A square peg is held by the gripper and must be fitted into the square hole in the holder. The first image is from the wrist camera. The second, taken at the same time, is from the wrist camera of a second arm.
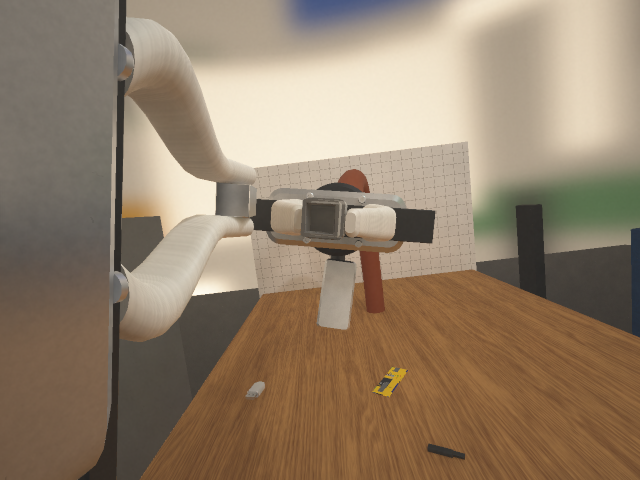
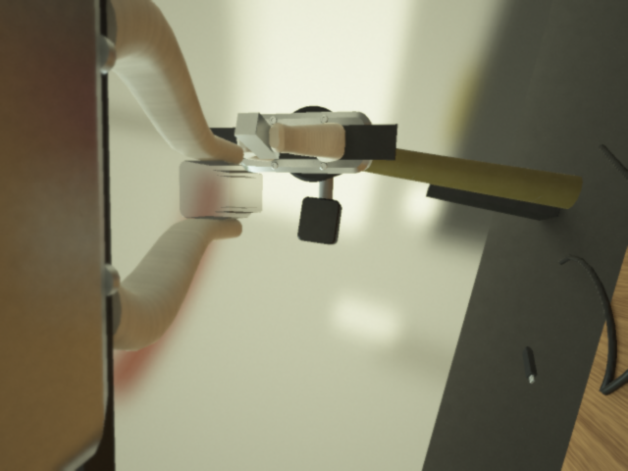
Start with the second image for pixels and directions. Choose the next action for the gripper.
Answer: Swing the square peg's tail end 15 degrees toward the top of the picture and 5 degrees to the far side, pivoting on its leading end. Move the square peg 0.0272 m toward the bottom of the picture and 0.0121 m to the near side. Then slide it straight in.

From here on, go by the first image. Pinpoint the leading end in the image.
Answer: (243, 201)

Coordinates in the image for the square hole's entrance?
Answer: (319, 218)

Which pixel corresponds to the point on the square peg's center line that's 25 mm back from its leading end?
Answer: (233, 200)

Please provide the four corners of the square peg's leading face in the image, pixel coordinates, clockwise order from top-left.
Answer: (230, 187), (256, 189), (255, 215), (229, 213)

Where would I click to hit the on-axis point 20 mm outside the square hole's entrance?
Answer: (311, 218)

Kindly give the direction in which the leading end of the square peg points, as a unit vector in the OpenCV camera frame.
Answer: [-0.12, -0.11, 0.99]

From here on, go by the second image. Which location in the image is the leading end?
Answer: (246, 123)

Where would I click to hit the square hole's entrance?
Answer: (245, 192)

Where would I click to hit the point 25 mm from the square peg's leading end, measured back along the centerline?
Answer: (269, 148)

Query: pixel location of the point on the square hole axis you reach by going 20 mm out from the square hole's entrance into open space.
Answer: (265, 193)

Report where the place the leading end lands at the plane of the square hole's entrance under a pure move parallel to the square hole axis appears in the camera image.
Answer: (234, 117)

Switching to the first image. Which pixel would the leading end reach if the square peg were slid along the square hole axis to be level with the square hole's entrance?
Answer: (252, 202)
